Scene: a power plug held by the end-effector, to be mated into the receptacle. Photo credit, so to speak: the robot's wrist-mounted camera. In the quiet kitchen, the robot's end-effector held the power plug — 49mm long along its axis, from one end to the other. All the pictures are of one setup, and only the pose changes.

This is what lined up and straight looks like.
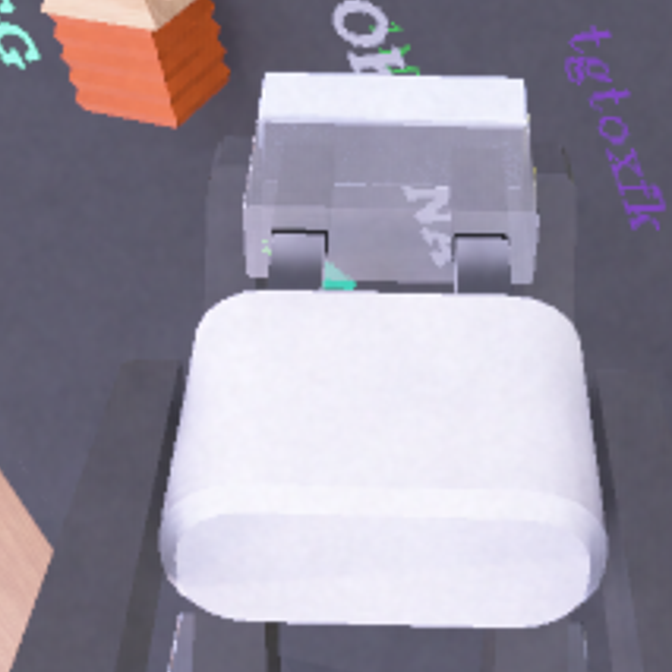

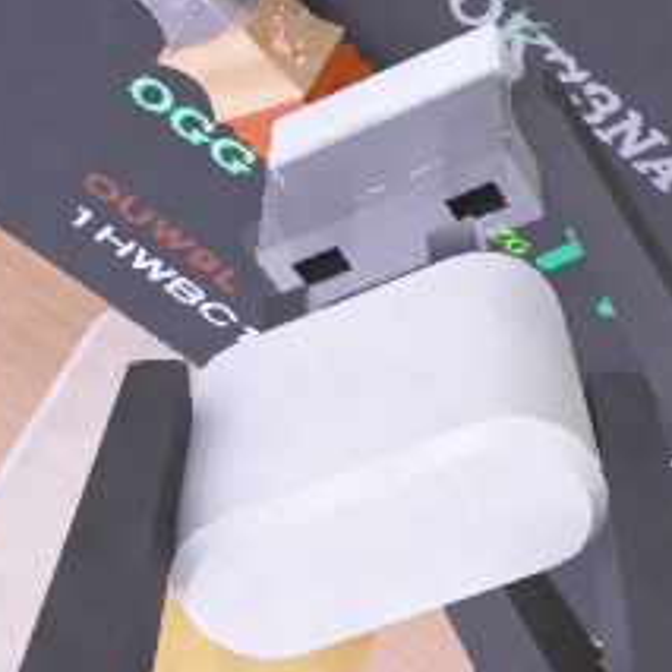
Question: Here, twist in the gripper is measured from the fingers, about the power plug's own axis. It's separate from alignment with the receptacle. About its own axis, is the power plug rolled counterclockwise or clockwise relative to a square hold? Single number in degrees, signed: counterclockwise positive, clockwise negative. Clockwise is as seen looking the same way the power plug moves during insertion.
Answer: 25.7
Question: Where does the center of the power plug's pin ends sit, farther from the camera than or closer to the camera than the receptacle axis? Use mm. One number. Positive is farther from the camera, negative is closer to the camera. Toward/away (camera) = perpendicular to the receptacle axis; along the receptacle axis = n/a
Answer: 0.6
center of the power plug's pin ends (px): (373, 268)
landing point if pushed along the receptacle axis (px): (374, 239)
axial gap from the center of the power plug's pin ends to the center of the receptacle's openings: 5.7 mm
